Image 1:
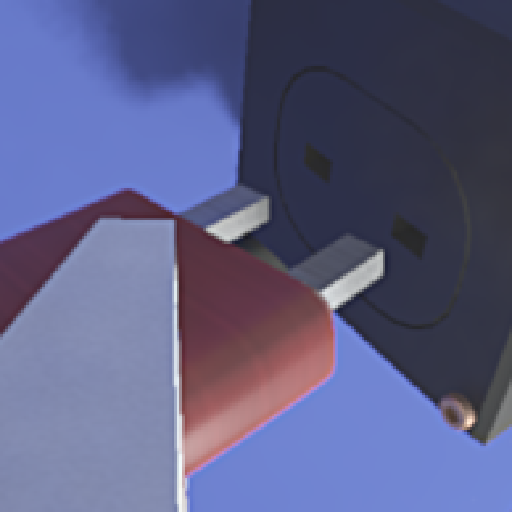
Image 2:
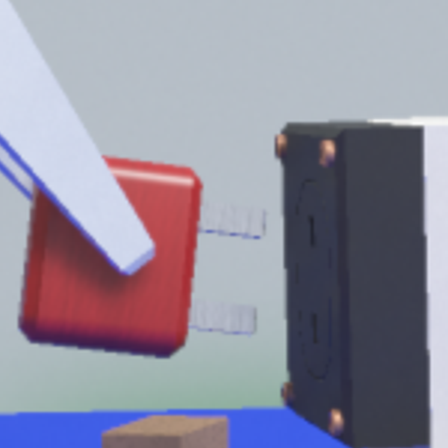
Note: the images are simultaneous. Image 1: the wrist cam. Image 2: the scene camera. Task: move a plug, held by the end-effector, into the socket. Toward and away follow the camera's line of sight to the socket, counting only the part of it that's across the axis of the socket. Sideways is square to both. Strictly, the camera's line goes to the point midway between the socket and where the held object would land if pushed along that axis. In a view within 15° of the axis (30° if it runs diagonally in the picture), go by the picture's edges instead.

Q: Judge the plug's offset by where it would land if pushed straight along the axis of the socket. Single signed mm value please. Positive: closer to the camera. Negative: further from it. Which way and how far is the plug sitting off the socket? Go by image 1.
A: 2.1

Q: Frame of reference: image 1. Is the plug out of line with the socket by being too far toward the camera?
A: Yes

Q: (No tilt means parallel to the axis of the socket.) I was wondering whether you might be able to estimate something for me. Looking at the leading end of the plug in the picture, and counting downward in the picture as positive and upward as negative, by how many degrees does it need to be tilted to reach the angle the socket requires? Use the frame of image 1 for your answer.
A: +7°

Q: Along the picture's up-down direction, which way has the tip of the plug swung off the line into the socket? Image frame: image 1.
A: Upward

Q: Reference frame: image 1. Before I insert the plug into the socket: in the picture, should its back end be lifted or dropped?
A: Lifted

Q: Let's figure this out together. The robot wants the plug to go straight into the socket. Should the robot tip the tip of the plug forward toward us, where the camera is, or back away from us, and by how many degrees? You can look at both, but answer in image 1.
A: Forward toward us, 7 degrees.

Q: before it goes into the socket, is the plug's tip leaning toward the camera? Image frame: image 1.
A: no

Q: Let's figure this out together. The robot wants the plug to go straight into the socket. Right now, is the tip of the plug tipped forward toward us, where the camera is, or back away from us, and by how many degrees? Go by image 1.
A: Back away from us, 7 degrees.

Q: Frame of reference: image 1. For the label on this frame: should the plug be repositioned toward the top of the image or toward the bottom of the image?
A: Top

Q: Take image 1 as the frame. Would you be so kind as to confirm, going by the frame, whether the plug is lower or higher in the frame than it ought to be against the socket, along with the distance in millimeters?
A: Lower, 0.9 mm

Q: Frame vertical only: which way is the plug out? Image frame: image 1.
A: Toward the bottom

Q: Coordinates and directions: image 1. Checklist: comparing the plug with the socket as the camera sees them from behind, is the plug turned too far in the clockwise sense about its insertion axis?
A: No
